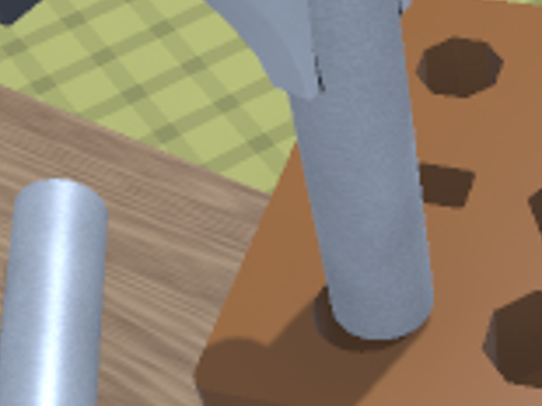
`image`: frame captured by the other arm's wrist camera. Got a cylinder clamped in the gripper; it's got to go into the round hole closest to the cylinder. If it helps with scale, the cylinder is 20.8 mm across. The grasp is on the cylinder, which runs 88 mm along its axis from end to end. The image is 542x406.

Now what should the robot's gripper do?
Move the cylinder 3 mm to the left. Then slide it straight in.
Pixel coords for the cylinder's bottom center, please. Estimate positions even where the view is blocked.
(383, 304)
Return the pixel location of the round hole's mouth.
(367, 308)
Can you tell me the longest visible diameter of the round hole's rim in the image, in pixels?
111 px
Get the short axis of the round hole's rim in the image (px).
85 px
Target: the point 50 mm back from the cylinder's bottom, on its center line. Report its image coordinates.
(353, 121)
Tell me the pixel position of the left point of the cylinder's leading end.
(340, 311)
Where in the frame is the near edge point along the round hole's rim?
(374, 351)
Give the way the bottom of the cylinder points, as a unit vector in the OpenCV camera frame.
[0.03, 0.53, 0.85]
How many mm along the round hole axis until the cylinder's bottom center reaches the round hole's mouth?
1 mm
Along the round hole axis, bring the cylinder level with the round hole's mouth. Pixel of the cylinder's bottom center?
(384, 308)
